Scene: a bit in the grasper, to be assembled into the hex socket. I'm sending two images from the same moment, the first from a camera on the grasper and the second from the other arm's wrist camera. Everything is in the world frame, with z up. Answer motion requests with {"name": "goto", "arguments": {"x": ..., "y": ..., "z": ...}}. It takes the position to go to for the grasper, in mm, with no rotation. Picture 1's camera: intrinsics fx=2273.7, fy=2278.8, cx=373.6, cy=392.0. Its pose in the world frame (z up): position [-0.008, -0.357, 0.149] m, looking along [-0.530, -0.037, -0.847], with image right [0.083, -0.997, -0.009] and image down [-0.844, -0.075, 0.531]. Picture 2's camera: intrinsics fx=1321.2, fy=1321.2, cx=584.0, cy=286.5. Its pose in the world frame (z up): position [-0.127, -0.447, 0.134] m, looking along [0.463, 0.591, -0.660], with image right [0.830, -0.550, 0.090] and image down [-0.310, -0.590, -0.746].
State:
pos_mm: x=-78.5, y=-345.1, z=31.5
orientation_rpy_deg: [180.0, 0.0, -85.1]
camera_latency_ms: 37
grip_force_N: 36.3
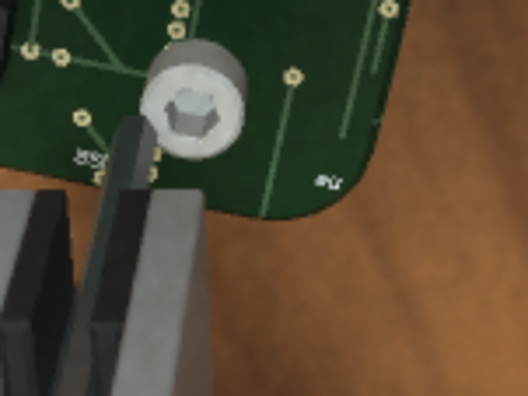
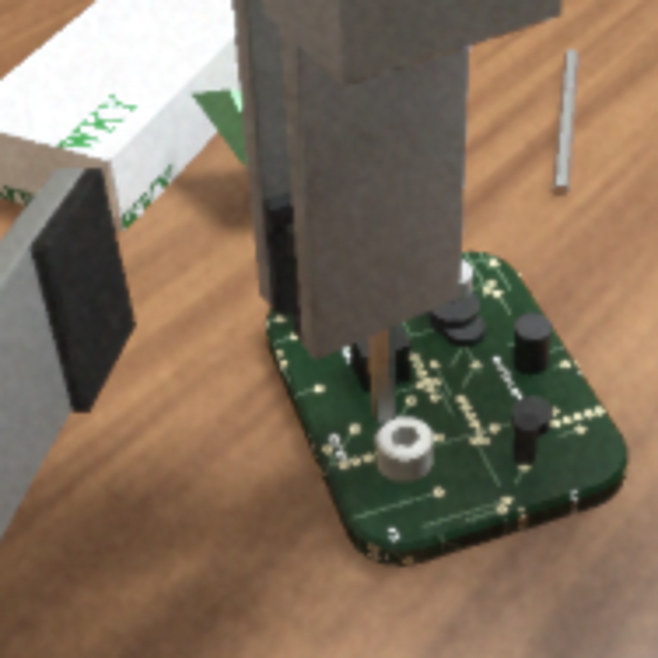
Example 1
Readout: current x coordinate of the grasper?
-78.5 mm

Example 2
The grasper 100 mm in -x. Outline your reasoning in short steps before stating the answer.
Now at x=-78.5, y=-345.1, z=31.5
Move by x=-100.0, y=0.0, z=0.0
x: -78.5 - 100.0 = -178.5
y: -345.1 + 0.0 = -345.1
z: 31.5 + 0.0 = 31.5
Answer: {"name": "goto", "arguments": {"x": -178.5, "y": -345.1, "z": 31.5}}
